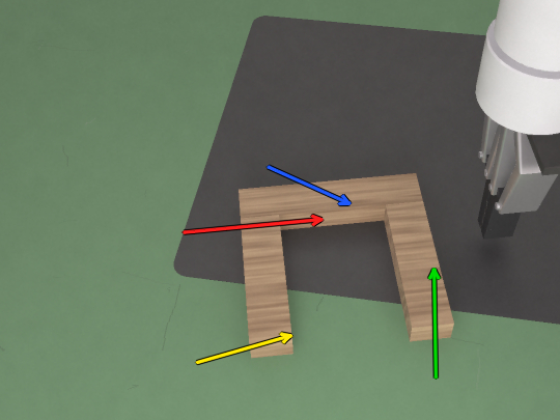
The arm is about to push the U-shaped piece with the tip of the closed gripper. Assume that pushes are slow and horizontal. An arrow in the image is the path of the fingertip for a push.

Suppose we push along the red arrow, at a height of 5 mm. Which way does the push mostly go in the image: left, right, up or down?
right

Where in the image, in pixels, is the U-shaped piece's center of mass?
[336, 246]

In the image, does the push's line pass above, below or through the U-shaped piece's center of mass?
Above it

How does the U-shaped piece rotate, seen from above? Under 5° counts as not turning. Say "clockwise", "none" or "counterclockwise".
clockwise
